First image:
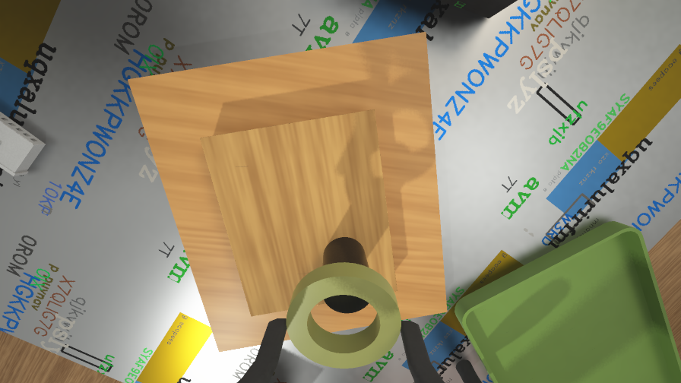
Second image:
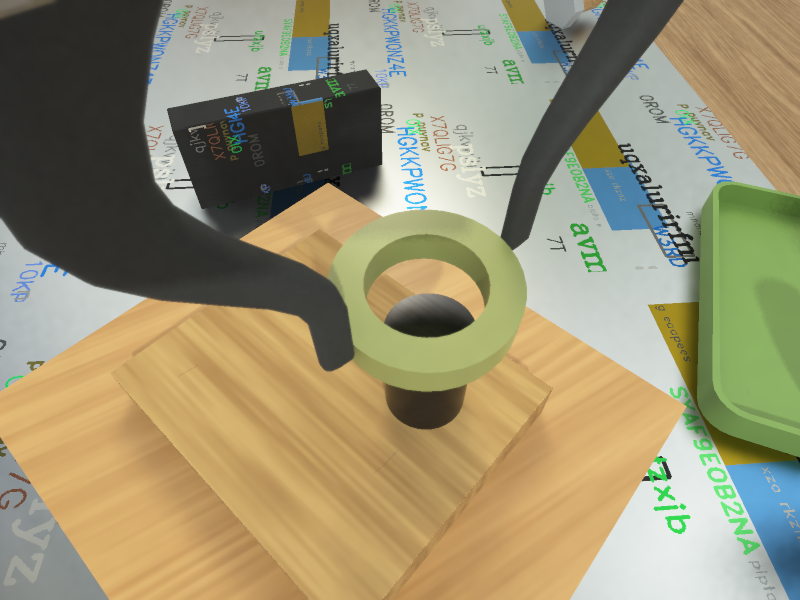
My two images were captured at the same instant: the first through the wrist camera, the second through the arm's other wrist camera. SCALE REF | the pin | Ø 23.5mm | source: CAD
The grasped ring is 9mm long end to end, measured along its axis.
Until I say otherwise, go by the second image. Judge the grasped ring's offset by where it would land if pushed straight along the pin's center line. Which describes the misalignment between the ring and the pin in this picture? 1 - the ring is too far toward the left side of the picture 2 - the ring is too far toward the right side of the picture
1
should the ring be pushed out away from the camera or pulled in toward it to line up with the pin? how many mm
pushed out away from the camera, 1.8 mm
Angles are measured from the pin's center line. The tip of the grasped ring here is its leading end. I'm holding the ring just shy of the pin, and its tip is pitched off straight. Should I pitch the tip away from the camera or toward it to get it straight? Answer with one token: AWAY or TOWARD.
TOWARD
